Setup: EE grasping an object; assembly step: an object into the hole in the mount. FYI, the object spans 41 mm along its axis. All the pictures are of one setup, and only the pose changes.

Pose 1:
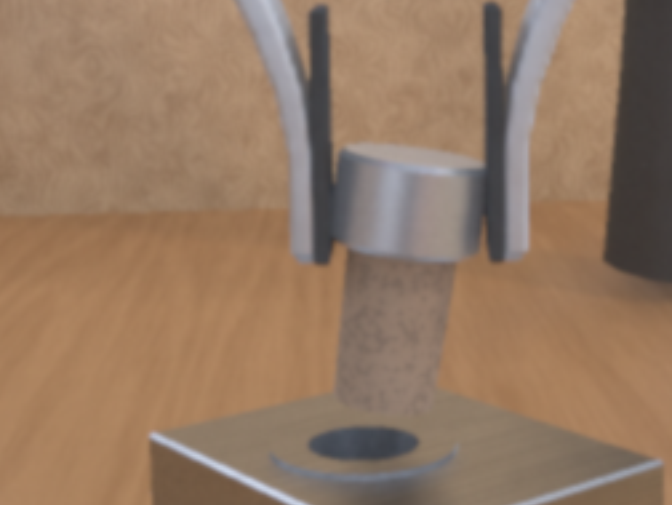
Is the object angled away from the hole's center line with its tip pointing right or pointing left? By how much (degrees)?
left, 8 degrees
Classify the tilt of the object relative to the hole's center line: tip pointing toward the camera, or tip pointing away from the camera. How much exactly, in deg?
0 degrees
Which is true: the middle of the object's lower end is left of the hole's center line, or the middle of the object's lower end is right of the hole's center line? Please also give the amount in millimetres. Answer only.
right, 3.4 mm
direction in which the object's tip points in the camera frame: [-0.13, 0.99, 0.11]

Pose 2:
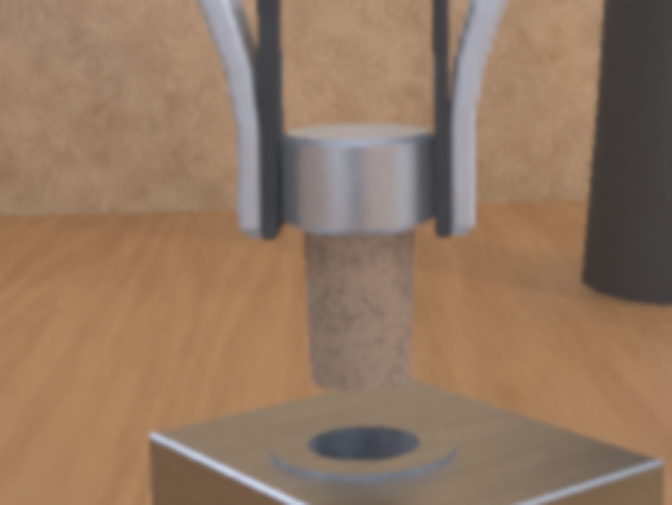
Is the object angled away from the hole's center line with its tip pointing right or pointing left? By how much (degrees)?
0 degrees
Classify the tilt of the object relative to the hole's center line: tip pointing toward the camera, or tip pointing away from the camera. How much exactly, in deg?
0 degrees
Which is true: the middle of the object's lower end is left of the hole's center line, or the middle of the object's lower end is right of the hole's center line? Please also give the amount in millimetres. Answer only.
left, 0.1 mm
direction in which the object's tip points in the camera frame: [0.01, 0.99, 0.11]

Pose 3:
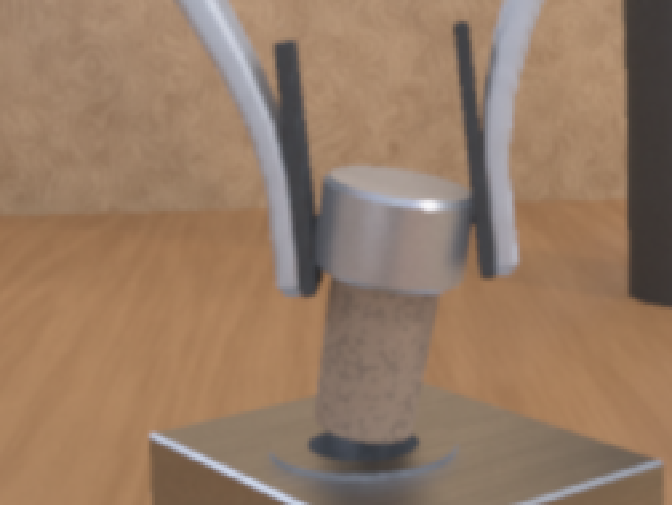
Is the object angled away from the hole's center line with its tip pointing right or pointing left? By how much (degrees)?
left, 10 degrees
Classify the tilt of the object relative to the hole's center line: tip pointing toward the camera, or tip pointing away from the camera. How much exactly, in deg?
away, 4 degrees
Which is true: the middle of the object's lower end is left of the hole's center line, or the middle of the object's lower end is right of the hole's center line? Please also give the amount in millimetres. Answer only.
right, 0.1 mm
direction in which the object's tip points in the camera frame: [-0.15, 0.97, 0.17]
